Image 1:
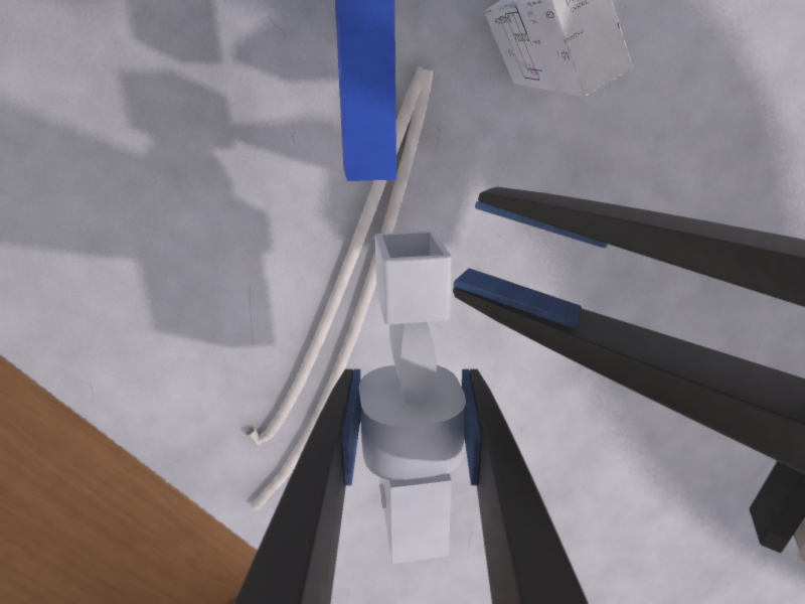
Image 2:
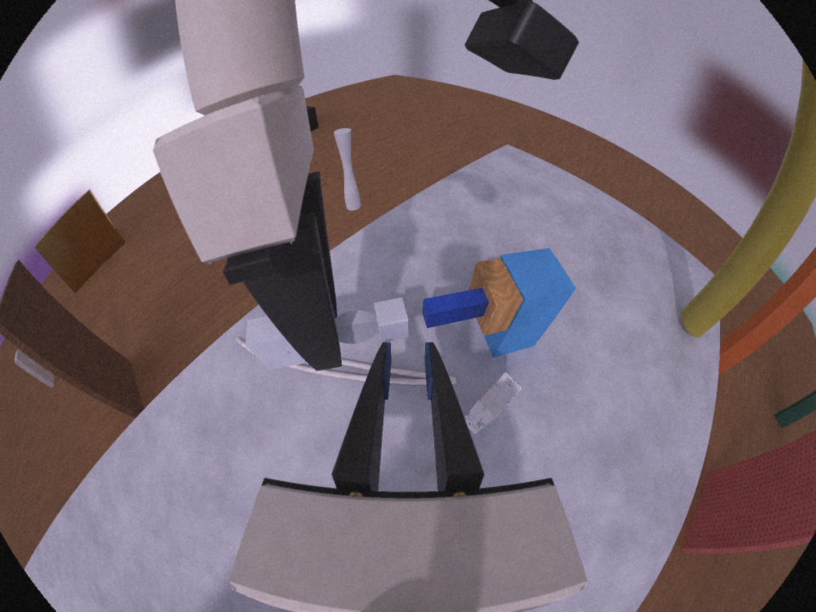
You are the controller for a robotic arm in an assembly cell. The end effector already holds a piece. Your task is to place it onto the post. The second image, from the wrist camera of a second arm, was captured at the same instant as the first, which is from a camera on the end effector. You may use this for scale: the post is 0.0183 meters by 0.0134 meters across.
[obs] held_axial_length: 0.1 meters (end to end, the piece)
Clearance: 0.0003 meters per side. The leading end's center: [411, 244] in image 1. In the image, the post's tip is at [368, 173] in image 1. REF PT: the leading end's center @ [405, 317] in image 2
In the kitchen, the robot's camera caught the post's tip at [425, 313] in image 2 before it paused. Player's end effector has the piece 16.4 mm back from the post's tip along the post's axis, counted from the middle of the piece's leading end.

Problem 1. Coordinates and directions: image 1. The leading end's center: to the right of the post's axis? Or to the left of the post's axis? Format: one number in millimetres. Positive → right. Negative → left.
11.5
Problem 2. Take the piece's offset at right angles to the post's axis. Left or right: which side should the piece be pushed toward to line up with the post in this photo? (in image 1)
left
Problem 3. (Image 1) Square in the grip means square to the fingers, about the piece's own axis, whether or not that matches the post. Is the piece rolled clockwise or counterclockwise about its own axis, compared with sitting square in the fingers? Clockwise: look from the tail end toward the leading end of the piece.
clockwise
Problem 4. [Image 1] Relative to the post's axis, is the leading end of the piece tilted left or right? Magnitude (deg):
0°
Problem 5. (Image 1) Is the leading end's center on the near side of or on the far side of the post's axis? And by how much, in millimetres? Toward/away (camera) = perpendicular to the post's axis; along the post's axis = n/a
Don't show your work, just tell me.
near side, 14.6 mm
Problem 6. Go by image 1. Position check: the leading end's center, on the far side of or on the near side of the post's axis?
near side
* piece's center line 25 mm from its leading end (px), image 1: [411, 325]
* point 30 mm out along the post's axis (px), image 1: [372, 271]
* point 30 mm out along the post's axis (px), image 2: [383, 322]
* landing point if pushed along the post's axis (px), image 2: [430, 312]
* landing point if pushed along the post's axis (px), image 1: [411, 184]
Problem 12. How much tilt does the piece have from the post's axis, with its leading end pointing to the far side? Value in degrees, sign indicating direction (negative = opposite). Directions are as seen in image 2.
0
